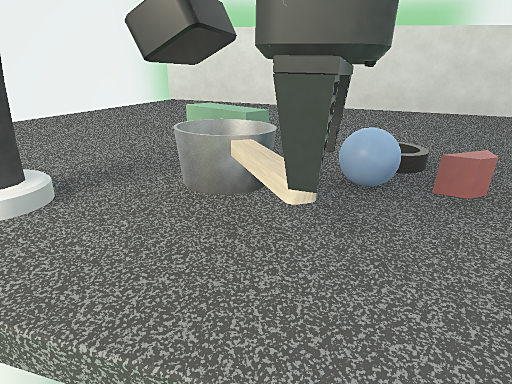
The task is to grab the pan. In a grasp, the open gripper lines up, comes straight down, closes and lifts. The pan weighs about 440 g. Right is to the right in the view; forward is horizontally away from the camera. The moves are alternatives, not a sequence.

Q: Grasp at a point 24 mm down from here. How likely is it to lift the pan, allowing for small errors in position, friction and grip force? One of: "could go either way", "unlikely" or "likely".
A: unlikely

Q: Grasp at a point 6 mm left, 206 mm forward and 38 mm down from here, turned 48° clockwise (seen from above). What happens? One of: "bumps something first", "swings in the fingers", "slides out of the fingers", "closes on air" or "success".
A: success

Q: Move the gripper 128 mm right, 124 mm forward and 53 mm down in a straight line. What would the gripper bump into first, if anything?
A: The ball

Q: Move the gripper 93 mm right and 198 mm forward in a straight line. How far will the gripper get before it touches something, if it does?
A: All the way

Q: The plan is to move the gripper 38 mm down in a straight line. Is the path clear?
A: Yes.
